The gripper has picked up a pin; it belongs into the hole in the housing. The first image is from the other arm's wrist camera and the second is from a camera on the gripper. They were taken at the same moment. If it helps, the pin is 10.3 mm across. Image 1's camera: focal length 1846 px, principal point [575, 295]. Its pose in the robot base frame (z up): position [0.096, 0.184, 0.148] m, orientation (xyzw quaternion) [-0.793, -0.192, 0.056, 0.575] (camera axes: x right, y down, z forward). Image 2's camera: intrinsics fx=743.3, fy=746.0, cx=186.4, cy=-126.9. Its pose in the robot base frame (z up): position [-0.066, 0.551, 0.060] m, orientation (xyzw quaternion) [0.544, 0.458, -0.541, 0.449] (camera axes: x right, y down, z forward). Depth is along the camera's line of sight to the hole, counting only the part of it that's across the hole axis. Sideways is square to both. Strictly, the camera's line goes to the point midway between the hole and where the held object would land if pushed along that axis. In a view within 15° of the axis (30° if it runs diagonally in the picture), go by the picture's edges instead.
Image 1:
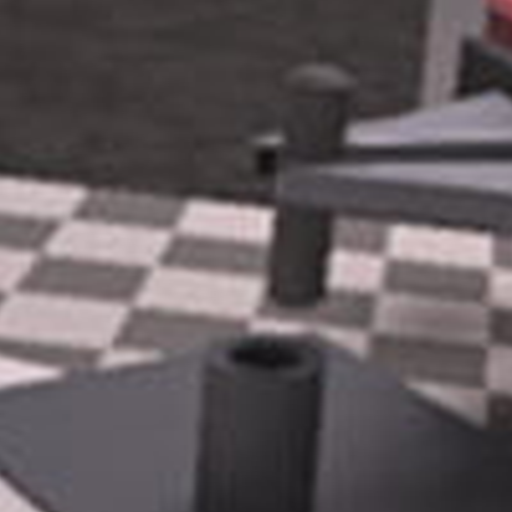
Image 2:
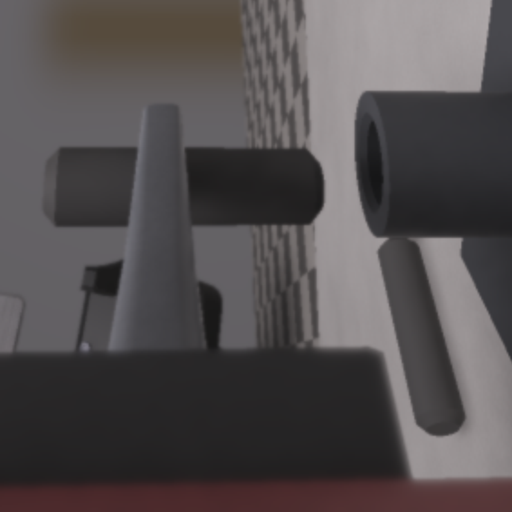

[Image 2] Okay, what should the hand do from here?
Swing the pin's tail end 5.1° farther from the camera, pivoting on its tip. Shift the pin 3.2 mm up in the image and 2.6 mm farther from the camera. Then guide it straight in.
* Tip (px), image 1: [294, 304]
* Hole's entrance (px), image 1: [266, 353]
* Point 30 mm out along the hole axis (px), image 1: [280, 180]
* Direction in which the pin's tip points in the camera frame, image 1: [-0.15, 0.96, 0.25]
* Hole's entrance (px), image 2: [370, 161]
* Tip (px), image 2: [318, 185]
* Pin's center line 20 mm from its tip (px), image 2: [181, 185]
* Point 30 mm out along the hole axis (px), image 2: [170, 161]
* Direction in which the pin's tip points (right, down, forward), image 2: [0.99, 0.04, 0.10]
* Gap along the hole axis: 8.5 mm
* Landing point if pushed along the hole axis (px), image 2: [376, 185]
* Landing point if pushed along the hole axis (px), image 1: [289, 351]
